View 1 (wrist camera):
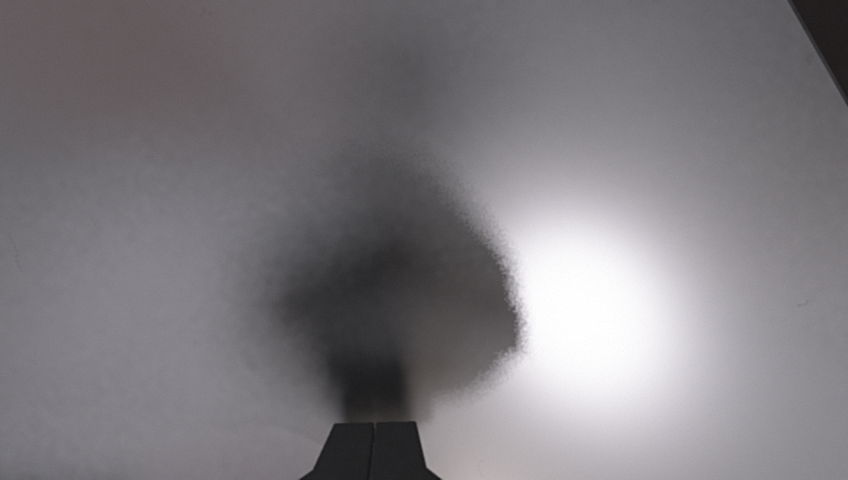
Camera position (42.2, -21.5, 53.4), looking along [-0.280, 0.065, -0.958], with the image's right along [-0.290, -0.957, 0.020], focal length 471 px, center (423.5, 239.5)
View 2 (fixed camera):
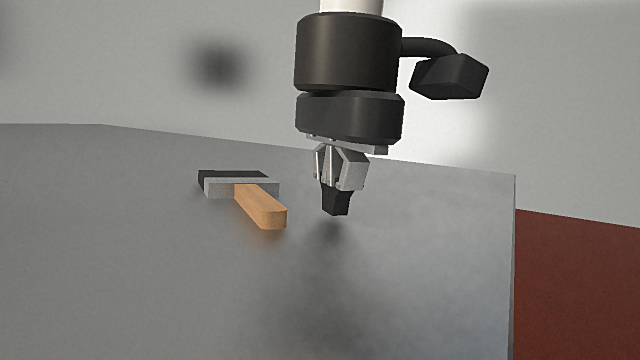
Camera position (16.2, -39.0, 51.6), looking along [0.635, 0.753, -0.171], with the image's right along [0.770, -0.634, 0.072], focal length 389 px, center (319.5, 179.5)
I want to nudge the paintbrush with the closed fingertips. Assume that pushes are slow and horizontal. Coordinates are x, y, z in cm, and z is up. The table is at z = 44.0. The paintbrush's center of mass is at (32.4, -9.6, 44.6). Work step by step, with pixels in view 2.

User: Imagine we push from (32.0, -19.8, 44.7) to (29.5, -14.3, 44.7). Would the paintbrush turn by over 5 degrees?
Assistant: Center of mass: (242, 188)
Path: (312, 218) to (238, 203)
Looking along the push, its line passes 4.6 cm left of the center of mass.
Pushing on the left turns it clockwise.
Answer: Yes.
